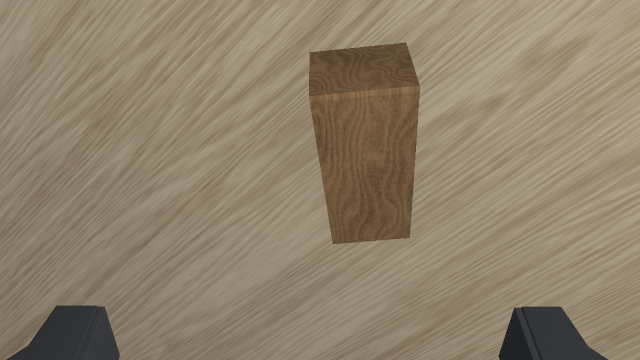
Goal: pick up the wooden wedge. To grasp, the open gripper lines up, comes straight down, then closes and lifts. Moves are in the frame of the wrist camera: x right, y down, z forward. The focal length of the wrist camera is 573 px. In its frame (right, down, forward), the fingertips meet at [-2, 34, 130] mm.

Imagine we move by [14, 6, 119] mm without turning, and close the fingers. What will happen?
The fingers miss it, and close on air.
